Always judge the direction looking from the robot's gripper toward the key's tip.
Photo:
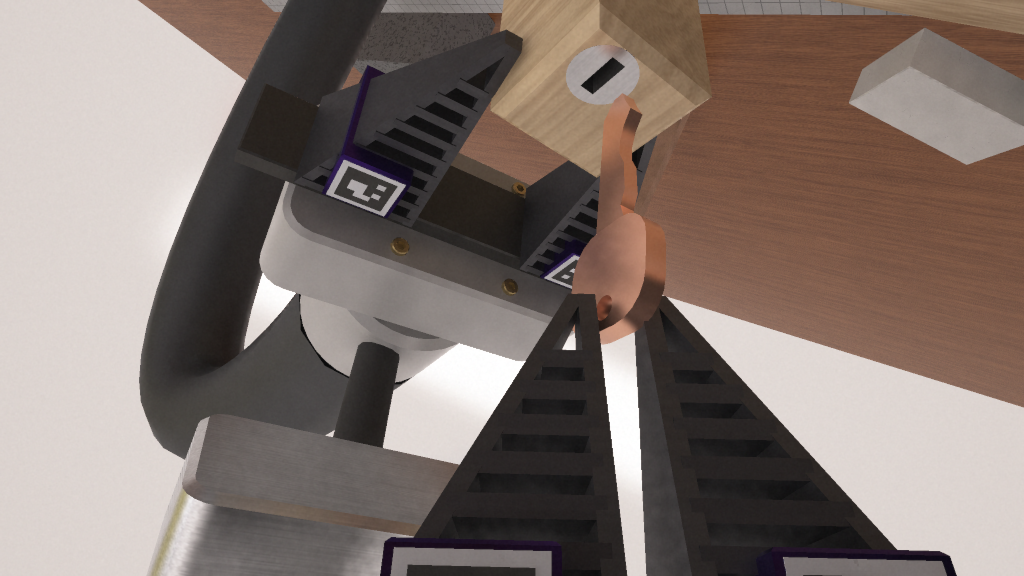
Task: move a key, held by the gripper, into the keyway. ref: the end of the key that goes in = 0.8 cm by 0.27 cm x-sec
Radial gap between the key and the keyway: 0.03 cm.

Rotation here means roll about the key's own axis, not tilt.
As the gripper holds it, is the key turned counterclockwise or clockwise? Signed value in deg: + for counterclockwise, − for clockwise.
-29
